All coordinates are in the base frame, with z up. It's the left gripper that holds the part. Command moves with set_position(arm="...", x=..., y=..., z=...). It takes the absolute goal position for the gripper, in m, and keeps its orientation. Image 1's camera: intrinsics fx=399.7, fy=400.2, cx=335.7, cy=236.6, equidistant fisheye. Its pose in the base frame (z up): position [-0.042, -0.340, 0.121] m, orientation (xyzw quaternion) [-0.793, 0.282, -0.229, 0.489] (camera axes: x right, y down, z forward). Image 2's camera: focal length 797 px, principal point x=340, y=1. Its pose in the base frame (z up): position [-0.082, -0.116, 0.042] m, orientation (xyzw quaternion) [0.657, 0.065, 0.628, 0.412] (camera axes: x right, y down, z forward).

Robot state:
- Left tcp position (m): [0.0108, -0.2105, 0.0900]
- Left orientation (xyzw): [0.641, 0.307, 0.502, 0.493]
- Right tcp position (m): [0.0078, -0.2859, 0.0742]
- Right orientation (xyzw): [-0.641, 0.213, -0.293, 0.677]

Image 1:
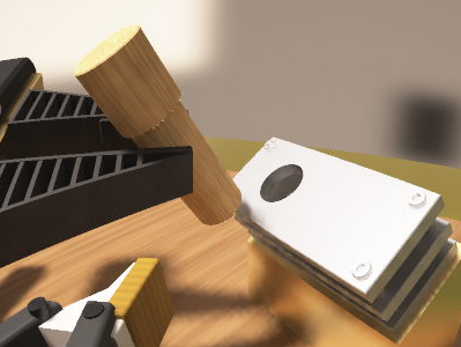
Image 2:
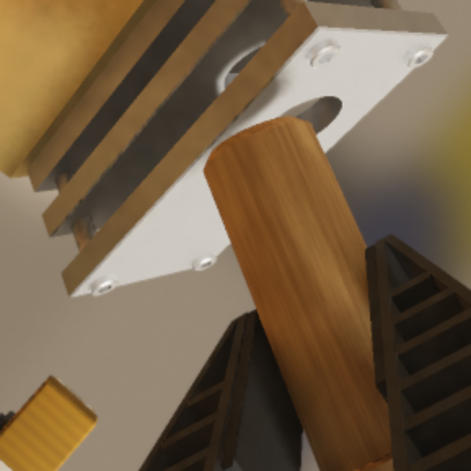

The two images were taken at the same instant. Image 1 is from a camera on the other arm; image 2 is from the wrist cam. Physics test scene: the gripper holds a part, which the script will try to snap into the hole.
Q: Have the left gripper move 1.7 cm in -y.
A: set_position(arm="left", x=0.0108, y=-0.2275, z=0.0900)
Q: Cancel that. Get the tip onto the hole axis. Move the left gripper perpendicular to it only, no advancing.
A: set_position(arm="left", x=0.0289, y=-0.2194, z=0.1050)
